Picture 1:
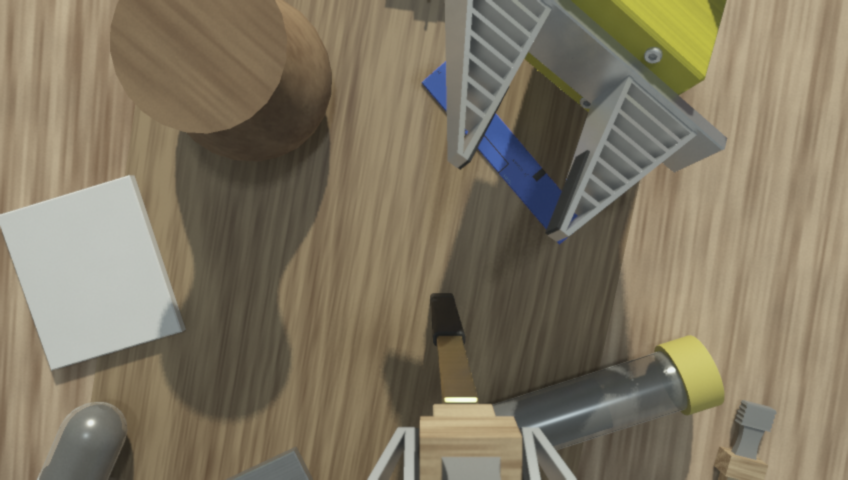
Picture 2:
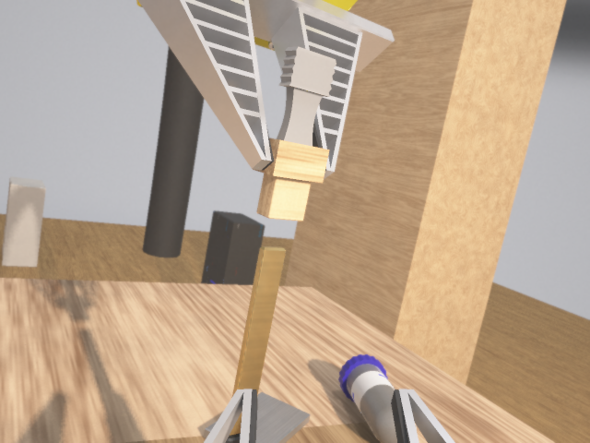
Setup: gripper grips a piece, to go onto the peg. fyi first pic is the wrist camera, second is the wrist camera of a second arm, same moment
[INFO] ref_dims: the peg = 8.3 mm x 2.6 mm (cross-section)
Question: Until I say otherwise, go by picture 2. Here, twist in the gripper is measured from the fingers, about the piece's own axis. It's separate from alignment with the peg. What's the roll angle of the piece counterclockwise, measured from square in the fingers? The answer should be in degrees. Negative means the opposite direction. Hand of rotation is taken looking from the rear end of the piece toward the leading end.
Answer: 0

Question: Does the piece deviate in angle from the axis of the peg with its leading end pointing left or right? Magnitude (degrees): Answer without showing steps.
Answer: 0 degrees

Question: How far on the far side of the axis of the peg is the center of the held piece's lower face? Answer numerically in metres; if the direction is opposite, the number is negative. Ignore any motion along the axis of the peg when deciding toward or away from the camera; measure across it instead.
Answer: 0.000

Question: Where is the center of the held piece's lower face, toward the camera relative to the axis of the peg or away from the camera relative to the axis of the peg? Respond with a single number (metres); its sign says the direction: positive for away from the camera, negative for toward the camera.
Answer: 0.000

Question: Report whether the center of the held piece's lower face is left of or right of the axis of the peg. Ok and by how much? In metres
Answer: 0.000 m
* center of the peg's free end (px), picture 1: [460, 404]
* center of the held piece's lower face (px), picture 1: [462, 419]
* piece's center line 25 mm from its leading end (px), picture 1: [472, 475]
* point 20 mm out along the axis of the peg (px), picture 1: [467, 441]
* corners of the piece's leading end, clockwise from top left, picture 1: [432, 403], [492, 403], [491, 435], [432, 435]
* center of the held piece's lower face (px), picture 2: [279, 217]
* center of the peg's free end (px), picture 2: [273, 247]
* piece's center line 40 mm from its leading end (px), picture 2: [306, 79]
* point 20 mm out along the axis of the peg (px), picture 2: [286, 180]
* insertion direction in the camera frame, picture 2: [-0.19, 0.97, 0.15]
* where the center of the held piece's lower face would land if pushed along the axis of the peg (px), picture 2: [274, 247]
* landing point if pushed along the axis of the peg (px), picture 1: [459, 404]
